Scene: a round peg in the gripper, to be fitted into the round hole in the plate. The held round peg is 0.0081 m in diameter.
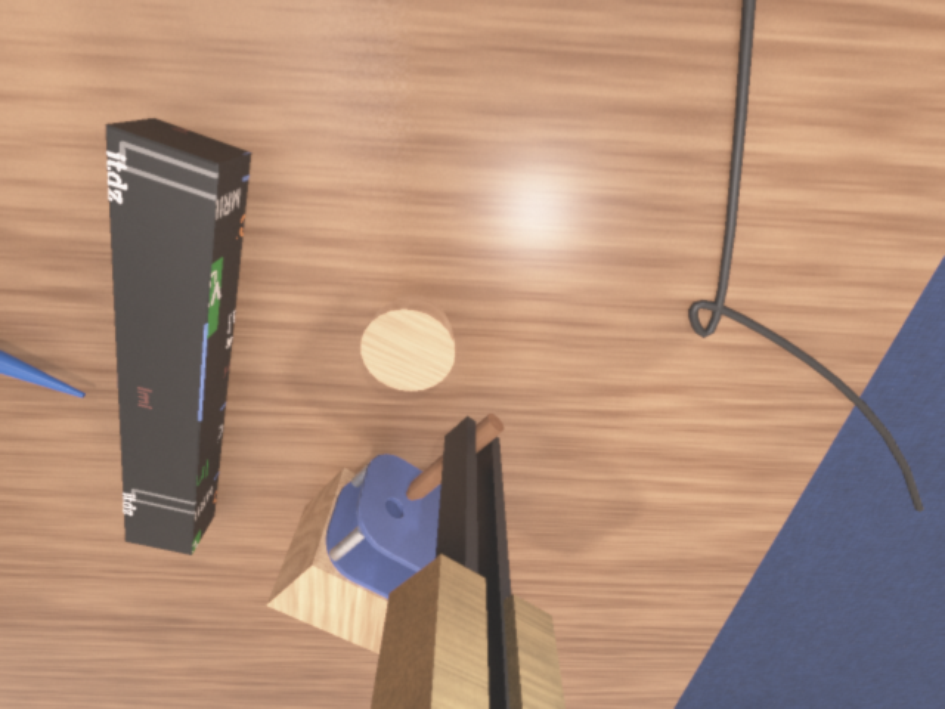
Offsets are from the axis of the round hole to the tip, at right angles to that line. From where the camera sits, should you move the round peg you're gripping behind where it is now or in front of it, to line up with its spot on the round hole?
In front
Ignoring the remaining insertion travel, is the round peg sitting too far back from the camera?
Yes.
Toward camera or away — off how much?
4.1 mm away from the camera.
